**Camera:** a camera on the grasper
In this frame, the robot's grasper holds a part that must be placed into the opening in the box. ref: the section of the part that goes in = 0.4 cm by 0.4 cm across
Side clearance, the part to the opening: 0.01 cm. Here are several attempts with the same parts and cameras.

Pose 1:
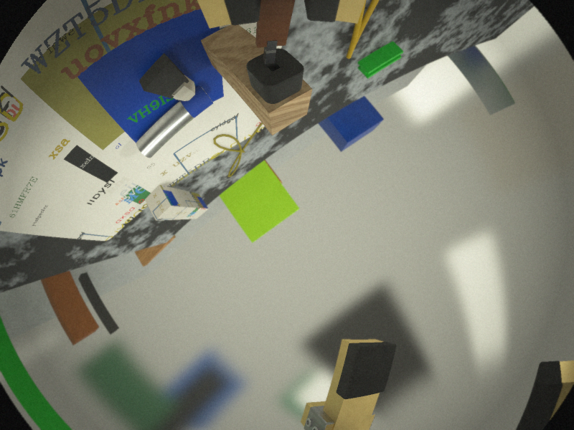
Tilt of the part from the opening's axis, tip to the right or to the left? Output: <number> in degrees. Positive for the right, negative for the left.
-8
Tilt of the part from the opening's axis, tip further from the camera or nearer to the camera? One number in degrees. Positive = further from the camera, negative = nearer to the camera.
-7
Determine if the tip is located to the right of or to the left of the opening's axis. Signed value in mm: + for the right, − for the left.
-1.9
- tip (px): [268, 61]
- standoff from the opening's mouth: 1.4 mm

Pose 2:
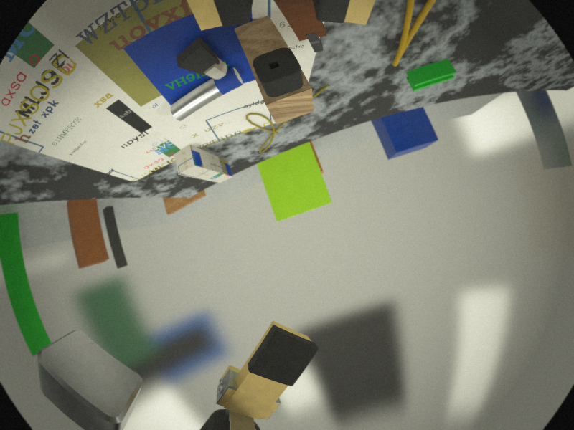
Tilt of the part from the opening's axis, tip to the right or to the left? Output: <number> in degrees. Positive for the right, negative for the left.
+13
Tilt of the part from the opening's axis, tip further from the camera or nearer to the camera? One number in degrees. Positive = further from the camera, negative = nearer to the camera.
+3
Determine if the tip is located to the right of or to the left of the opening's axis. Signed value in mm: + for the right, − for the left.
+21.0
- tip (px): [318, 48]
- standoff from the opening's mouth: 7.3 mm

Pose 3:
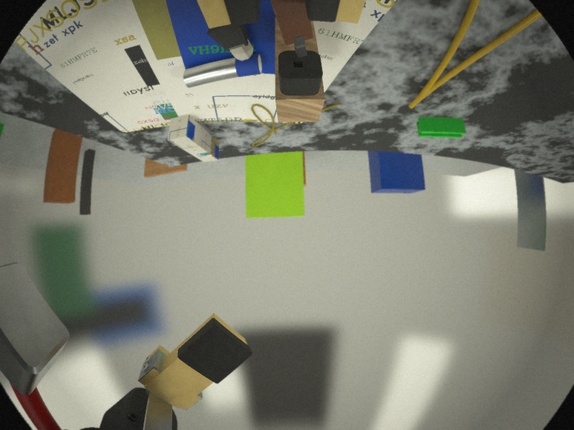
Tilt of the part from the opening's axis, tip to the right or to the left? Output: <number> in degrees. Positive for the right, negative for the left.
+10
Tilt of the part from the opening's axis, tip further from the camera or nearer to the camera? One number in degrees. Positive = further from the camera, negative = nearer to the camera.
+2
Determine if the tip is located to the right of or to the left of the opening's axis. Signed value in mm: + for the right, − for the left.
+1.2
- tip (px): [301, 54]
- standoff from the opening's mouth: 7.7 mm

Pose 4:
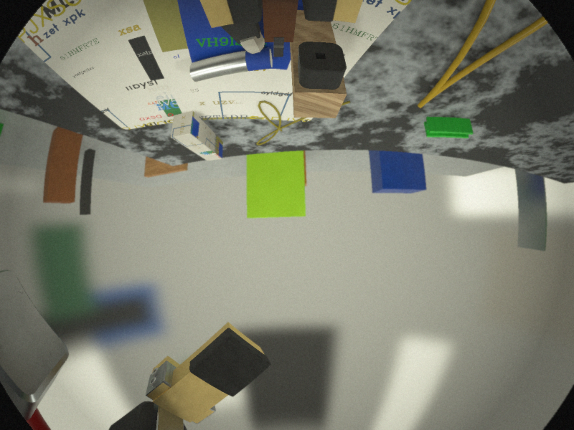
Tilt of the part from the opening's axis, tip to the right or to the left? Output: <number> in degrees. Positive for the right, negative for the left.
-4
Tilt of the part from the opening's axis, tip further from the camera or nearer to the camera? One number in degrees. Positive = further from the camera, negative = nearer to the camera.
+2
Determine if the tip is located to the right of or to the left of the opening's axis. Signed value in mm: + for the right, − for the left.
-18.1
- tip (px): [278, 54]
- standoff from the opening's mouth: 0.4 mm

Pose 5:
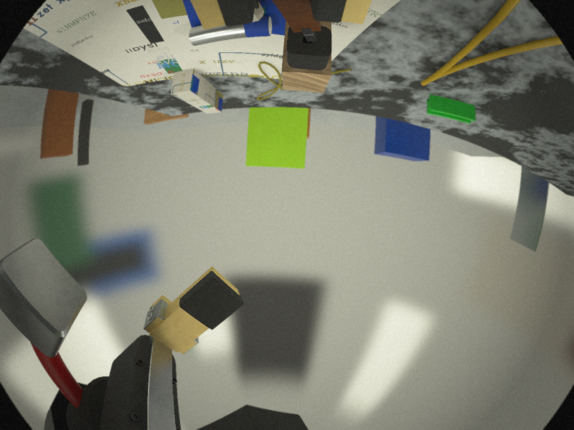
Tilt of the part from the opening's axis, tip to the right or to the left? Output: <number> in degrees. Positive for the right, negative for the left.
+15
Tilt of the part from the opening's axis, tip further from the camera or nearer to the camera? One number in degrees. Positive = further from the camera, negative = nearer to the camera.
+9
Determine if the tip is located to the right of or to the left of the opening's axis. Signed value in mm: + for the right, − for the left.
+1.7
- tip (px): [311, 38]
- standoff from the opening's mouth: 1.5 mm

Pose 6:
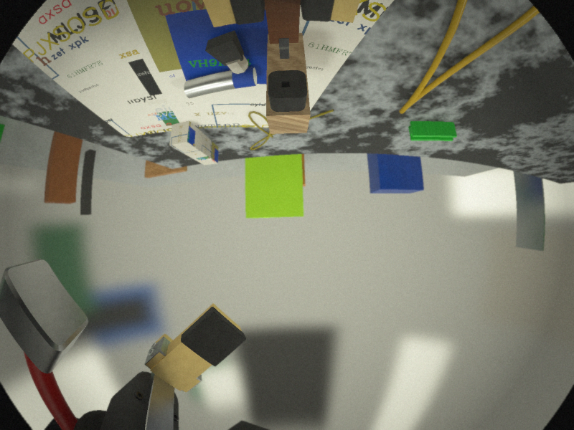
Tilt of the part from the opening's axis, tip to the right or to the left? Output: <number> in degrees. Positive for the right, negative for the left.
0
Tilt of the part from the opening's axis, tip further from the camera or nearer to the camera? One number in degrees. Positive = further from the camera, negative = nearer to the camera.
0
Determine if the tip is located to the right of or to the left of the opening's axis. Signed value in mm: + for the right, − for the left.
0.0
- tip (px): [284, 56]
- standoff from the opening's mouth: 22.2 mm

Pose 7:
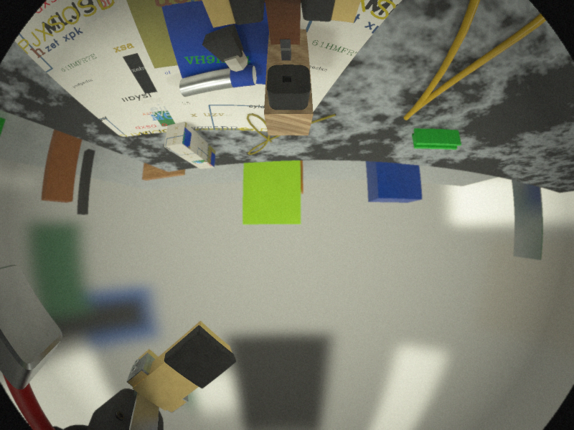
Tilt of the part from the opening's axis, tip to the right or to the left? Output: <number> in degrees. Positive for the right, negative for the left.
+2
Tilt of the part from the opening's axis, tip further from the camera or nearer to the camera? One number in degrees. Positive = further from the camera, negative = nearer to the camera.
-1
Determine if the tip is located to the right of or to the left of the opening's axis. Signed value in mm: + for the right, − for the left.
-0.1
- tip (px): [286, 57]
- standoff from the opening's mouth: 11.8 mm

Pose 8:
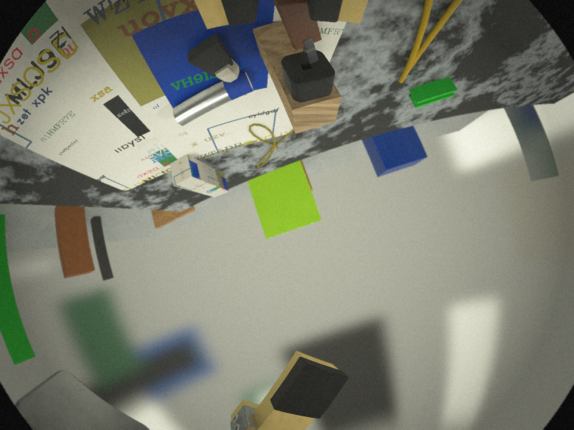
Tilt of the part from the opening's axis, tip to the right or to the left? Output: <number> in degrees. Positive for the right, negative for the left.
+12
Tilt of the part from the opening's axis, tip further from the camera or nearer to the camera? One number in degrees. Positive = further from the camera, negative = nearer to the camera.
-5
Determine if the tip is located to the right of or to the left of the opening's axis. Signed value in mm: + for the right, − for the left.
+2.7
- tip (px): [312, 60]
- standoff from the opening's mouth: 3.5 mm
